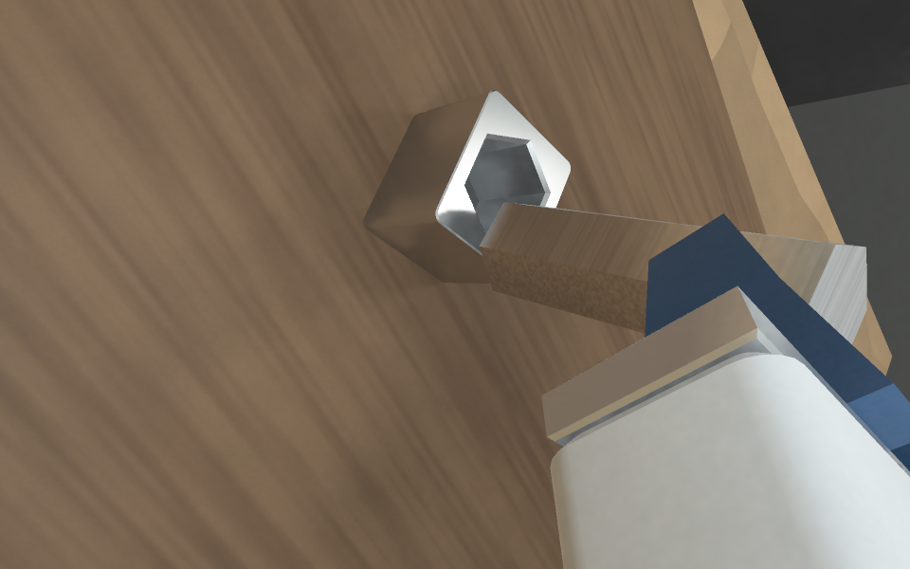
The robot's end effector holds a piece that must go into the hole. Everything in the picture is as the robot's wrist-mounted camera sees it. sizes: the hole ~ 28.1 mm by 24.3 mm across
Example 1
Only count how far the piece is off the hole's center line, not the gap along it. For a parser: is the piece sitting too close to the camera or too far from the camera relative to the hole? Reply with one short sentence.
It is too close to the camera.
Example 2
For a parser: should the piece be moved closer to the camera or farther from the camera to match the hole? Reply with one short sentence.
It should be moved farther from the camera.
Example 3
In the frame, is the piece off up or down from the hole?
down
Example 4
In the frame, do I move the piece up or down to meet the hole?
up
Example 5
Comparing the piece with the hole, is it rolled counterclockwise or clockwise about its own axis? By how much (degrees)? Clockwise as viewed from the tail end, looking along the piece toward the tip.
clockwise, 1 degree
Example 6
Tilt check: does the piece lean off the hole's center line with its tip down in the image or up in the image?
up
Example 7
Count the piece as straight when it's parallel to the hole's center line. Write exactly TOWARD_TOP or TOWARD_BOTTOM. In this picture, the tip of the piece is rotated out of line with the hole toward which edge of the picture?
TOWARD_TOP
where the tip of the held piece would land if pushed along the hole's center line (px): [494, 248]
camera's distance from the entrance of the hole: 17.1 cm
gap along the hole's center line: 7.8 mm
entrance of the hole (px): [509, 189]
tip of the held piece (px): [516, 247]
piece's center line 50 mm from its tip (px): [707, 285]
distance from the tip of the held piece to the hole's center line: 16.0 mm
